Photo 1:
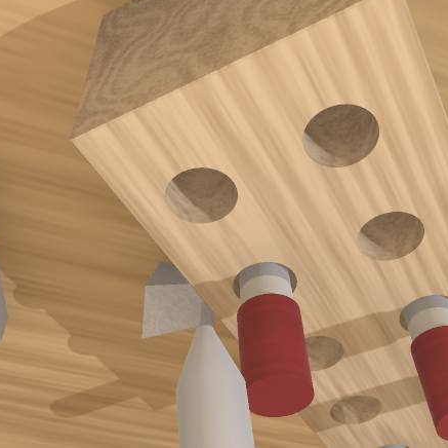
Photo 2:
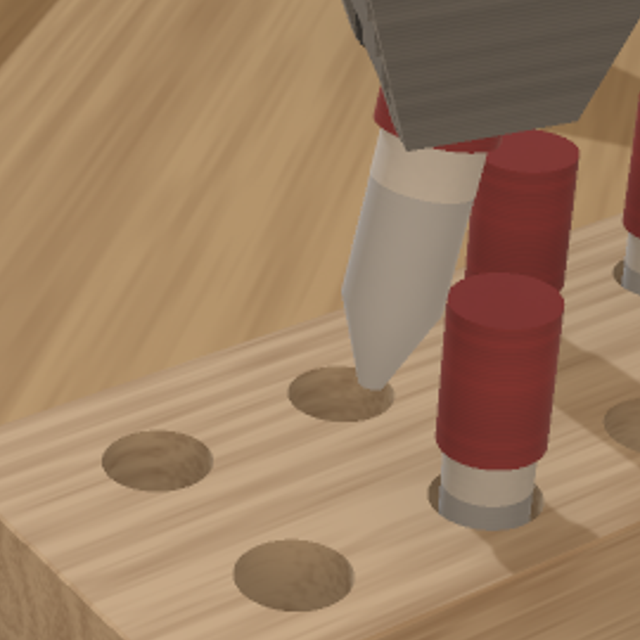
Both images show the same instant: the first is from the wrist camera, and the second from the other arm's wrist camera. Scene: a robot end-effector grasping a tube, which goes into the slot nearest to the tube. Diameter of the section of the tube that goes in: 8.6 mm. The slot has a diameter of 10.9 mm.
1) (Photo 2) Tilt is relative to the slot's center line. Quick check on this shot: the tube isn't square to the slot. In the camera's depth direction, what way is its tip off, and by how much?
Toward the camera, 7°

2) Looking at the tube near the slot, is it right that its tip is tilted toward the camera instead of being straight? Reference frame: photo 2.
Yes

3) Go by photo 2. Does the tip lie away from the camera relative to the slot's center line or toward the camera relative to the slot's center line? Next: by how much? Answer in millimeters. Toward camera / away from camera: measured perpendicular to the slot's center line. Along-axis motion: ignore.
away, 1.2 mm

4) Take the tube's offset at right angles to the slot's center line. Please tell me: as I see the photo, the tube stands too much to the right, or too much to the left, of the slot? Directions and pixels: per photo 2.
Too much to the right

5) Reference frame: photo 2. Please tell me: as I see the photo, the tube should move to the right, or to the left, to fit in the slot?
To the left
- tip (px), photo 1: (204, 328)
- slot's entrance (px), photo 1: (201, 196)
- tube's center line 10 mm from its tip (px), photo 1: (212, 405)
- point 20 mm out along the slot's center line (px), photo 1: (203, 301)
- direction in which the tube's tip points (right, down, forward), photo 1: [-0.13, -0.75, 0.65]
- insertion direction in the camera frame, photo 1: [-0.05, -0.61, 0.79]
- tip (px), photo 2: (370, 384)
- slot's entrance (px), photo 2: (293, 574)
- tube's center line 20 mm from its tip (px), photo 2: (428, 162)
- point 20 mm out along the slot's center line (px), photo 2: (301, 384)
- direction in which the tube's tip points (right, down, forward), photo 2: [-0.17, 0.87, 0.47]
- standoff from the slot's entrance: 19.6 mm
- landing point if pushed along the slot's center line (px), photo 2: (359, 570)
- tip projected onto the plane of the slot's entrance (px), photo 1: (202, 225)
